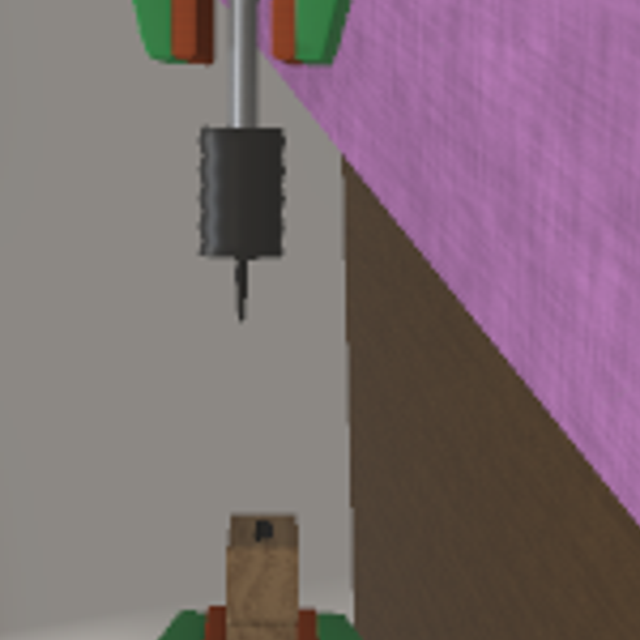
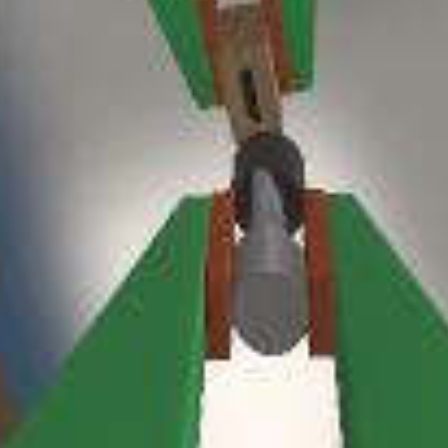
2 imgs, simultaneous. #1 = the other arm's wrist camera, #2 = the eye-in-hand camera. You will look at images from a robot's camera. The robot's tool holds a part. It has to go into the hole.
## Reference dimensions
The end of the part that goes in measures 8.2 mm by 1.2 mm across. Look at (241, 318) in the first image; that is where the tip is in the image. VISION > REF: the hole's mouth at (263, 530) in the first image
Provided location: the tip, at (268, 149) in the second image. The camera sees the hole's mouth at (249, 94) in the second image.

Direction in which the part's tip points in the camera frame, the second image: [-0.01, -0.19, 0.98]
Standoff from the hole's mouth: 23 mm
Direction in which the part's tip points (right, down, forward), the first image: [-0.02, 0.98, 0.18]
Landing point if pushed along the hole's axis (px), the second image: (268, 90)
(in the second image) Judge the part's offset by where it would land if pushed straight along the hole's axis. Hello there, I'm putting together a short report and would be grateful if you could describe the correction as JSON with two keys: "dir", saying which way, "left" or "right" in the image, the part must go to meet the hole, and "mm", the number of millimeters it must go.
{"dir": "left", "mm": 3}
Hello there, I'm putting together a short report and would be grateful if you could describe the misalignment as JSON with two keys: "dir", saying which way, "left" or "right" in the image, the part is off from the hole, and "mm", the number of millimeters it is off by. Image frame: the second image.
{"dir": "right", "mm": 3}
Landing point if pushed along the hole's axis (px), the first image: (237, 530)
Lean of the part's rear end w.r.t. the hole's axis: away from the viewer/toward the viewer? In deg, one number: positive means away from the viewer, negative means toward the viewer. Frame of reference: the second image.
-1.9
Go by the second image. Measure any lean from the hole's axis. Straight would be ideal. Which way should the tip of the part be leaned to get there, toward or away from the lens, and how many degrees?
Toward the lens, 1.9°
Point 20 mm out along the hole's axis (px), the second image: (247, 145)
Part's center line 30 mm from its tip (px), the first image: (243, 29)
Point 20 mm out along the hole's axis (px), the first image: (267, 349)
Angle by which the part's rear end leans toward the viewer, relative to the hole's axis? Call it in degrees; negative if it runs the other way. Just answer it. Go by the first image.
+1.9
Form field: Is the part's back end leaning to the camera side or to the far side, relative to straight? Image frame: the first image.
The back end leans 1.9° to the camera side.
